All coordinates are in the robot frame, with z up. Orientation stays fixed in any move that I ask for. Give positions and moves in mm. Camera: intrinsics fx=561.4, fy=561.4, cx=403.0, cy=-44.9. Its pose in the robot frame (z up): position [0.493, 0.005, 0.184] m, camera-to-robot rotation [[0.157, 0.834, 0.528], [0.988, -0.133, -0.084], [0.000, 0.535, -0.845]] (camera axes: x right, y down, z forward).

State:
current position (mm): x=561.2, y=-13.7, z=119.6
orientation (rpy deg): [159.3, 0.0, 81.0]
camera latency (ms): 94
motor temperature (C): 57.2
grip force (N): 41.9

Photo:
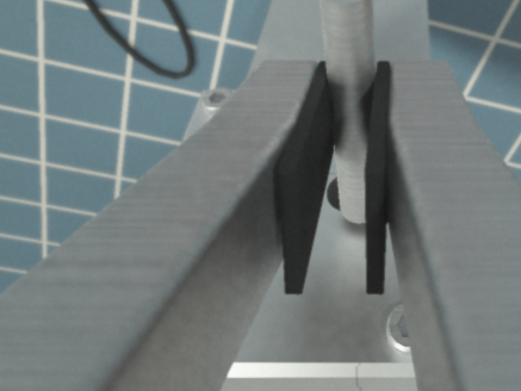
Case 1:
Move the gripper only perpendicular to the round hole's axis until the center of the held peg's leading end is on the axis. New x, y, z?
x=560.8, y=-16.3, z=115.4

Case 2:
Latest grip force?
41.9 N
